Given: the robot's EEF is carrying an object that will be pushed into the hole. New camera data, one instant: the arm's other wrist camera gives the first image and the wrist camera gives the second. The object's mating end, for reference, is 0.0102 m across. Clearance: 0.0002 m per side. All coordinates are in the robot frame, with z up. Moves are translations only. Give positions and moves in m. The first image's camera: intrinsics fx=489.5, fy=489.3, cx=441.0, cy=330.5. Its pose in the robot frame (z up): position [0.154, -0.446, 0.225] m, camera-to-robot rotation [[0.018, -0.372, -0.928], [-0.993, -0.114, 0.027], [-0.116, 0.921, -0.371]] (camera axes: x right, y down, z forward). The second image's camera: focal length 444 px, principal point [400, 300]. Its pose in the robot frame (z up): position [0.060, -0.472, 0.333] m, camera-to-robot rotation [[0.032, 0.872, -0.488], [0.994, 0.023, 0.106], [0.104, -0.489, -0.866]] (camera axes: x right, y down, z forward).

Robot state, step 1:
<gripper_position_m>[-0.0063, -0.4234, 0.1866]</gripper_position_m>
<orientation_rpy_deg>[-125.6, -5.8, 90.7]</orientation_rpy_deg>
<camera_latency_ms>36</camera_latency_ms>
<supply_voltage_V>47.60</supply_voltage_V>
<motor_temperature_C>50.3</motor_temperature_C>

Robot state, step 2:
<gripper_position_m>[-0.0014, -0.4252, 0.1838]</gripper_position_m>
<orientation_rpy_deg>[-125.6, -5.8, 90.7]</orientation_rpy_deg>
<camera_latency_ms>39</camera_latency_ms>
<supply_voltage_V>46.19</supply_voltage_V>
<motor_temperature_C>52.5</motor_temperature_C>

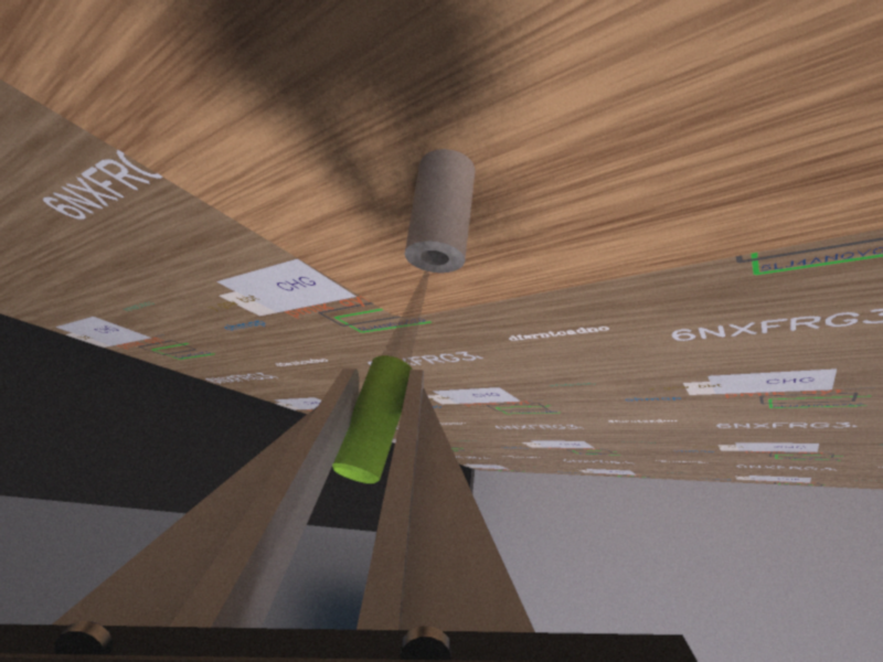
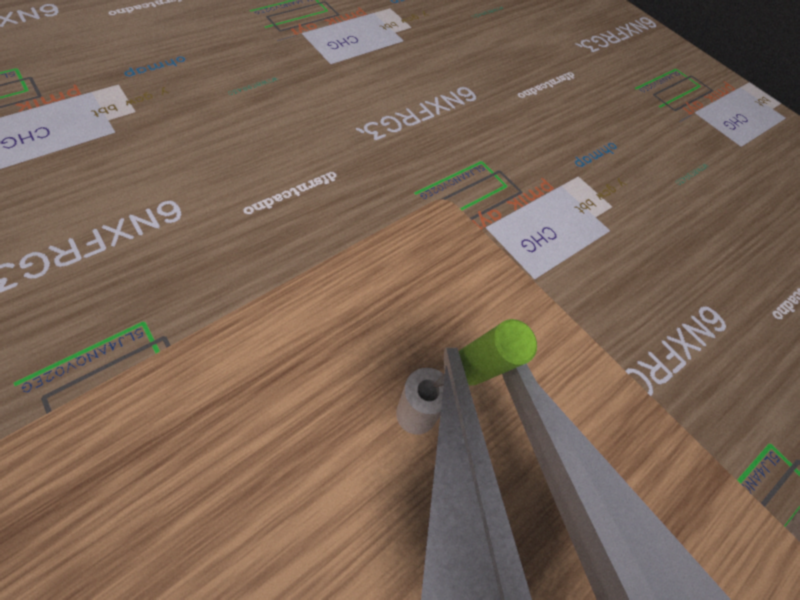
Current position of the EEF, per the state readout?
[-0.0014, -0.4252, 0.1838]
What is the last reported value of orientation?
[-125.6, -5.8, 90.7]
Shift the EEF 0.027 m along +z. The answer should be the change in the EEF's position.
[0.0000, 0.0000, 0.0270]
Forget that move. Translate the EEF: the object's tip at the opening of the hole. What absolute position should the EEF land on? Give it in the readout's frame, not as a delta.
[-0.0011, -0.4273, 0.1774]
